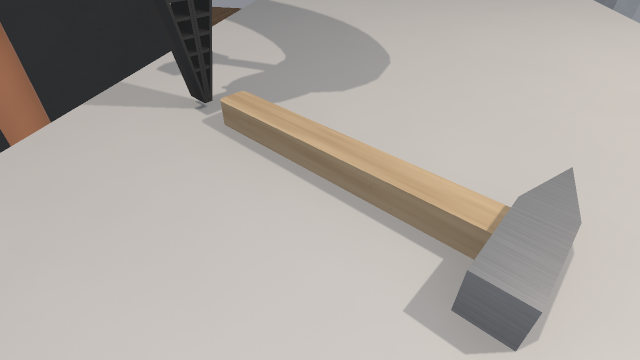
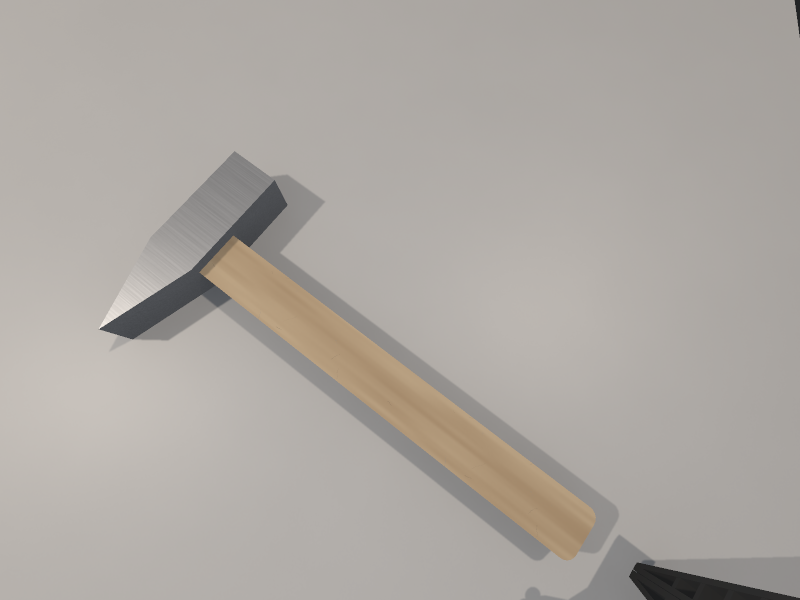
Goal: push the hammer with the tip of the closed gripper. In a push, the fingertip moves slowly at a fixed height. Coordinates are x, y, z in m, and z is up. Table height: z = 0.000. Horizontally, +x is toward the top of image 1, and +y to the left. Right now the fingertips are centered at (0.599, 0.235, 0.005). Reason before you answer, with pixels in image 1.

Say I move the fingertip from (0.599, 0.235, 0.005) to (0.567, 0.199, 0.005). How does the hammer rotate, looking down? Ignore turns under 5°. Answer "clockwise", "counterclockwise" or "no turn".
Center of mass: (496, 234)
Path: (201, 98) to (245, 120)
The line of the push goes through the center of mass.
That leaves almost no lever to turn it.
Answer: no turn
